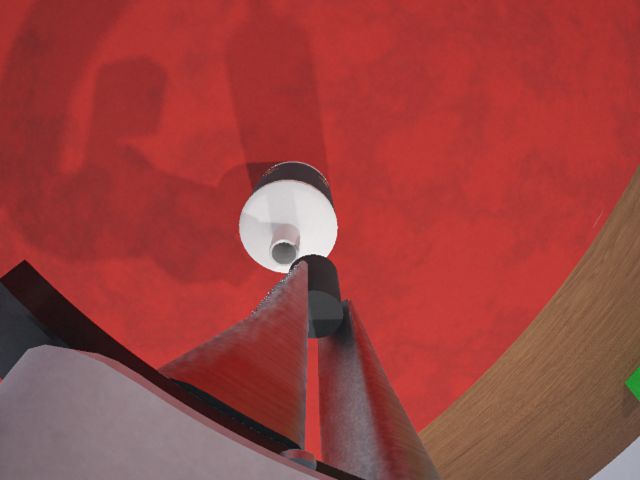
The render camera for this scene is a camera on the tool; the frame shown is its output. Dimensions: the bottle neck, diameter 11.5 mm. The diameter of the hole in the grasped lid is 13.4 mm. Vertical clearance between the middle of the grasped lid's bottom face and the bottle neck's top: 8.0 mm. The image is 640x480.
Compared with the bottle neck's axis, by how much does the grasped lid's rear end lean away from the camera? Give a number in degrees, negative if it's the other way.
0
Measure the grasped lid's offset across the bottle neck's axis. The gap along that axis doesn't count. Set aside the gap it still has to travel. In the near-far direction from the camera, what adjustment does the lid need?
Move it nearer the camera.
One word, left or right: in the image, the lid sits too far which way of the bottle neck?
right
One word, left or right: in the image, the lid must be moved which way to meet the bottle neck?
left
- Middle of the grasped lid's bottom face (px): (312, 276)
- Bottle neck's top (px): (283, 253)
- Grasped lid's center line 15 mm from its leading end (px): (313, 298)
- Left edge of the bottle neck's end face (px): (268, 252)
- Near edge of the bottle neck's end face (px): (284, 239)
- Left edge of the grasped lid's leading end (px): (288, 274)
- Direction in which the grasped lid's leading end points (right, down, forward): [-0.02, -0.40, 0.92]
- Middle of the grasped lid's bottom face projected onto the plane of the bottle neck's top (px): (312, 265)
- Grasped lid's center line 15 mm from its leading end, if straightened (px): (313, 298)
